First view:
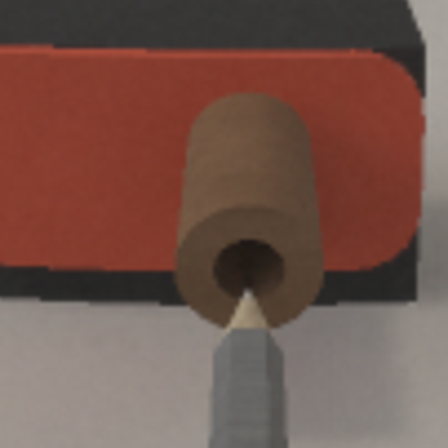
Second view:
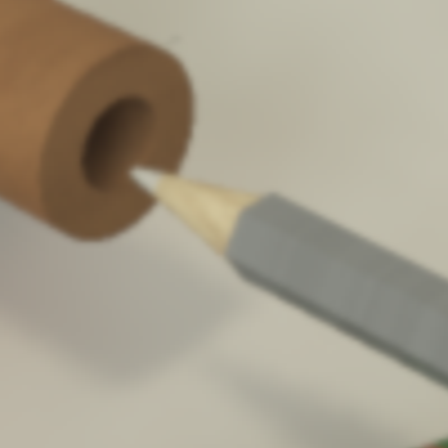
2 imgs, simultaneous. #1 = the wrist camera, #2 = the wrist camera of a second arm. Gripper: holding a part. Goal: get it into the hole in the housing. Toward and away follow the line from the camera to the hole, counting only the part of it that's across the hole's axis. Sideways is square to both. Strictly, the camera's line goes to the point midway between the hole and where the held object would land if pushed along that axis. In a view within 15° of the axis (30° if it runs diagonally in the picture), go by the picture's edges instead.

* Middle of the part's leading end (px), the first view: [248, 291]
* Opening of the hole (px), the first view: [249, 270]
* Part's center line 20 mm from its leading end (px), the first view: [248, 370]
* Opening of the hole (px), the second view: [119, 144]
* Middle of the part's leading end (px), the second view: [135, 172]
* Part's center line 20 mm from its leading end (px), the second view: [289, 251]
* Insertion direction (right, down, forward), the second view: [-0.75, -0.32, 0.57]
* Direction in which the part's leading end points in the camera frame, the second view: [-0.75, -0.32, 0.57]
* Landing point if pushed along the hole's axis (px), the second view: [119, 164]
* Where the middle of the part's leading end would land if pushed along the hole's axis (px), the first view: [248, 284]
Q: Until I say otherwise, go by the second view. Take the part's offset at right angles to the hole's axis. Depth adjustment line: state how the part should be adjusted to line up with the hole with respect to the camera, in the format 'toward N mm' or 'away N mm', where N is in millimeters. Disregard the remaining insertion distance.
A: toward 1.4 mm
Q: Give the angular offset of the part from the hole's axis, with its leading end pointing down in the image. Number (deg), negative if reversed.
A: 0
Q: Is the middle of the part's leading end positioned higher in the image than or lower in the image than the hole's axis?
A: Lower
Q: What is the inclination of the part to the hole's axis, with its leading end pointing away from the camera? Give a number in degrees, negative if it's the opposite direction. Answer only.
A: 0
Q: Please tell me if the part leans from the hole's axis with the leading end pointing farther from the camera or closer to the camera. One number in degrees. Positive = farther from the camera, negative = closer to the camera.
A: 0
